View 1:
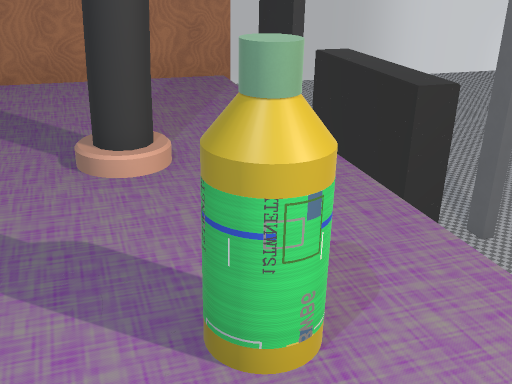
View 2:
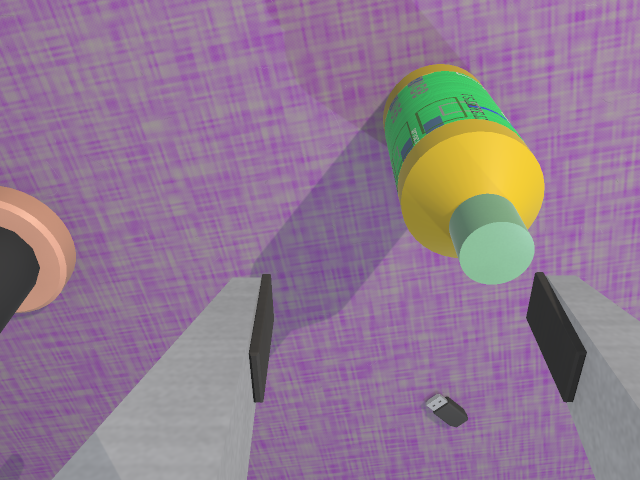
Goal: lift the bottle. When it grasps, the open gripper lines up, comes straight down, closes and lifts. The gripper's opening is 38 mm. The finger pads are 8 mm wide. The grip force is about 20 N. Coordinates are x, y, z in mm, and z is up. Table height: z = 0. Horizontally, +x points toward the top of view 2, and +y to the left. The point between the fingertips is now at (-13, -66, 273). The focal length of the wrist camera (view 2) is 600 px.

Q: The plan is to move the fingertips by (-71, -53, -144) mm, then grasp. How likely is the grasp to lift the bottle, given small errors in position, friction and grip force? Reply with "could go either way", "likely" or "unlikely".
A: likely

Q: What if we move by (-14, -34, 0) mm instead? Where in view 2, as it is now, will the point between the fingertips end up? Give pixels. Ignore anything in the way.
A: (608, 370)

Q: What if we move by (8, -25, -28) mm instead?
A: (526, 169)

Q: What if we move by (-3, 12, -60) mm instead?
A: (323, 156)

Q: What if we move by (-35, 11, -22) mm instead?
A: (324, 368)
